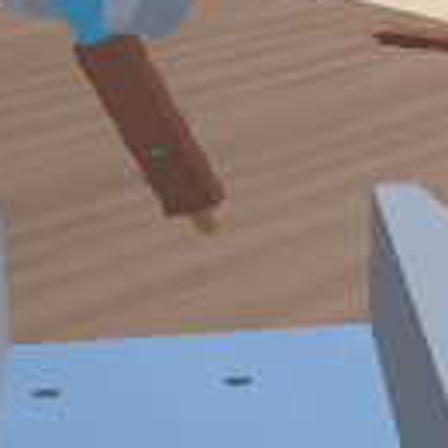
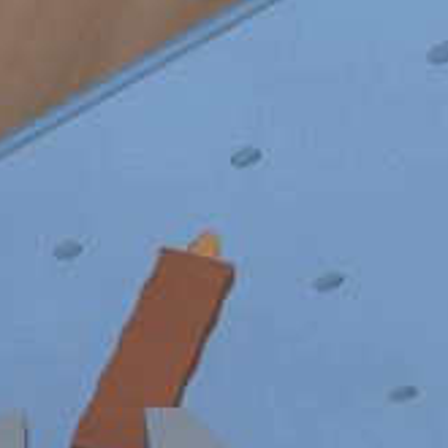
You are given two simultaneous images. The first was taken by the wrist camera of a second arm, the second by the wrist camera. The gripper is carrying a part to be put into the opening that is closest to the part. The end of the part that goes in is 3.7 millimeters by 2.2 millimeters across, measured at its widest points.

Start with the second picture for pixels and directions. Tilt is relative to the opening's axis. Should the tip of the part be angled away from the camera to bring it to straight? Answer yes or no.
yes
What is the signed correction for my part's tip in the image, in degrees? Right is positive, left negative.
-21°
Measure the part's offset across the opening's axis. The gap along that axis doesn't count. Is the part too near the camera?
Yes
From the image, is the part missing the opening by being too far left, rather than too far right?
Yes
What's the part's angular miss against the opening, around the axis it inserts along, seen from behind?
32 degrees clockwise
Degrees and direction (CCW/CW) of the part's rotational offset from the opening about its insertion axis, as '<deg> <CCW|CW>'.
32 CW
